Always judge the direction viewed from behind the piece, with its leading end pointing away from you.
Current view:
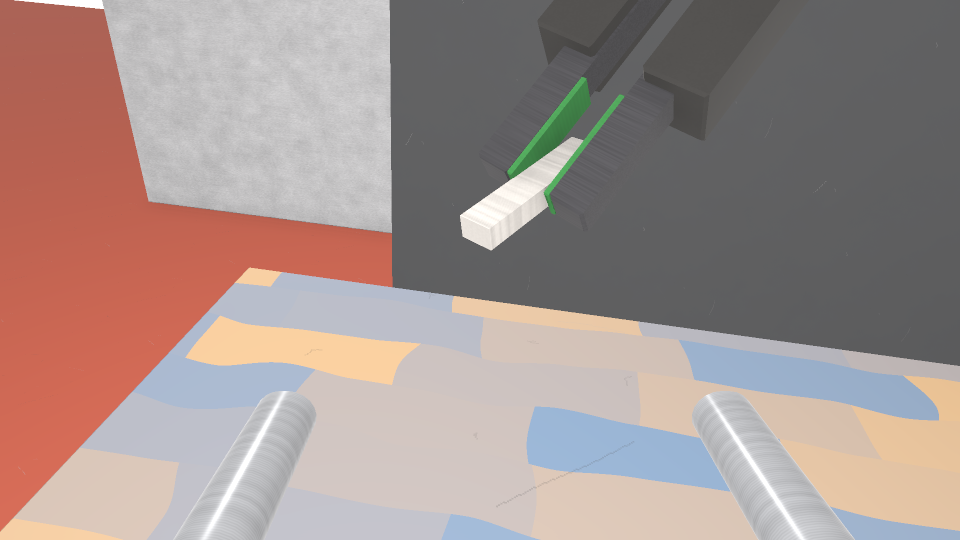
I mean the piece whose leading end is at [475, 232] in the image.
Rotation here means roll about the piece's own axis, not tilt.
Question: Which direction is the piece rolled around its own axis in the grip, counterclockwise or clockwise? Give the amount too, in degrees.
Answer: clockwise, 10°

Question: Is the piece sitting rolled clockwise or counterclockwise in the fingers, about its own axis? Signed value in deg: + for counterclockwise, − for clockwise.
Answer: -10
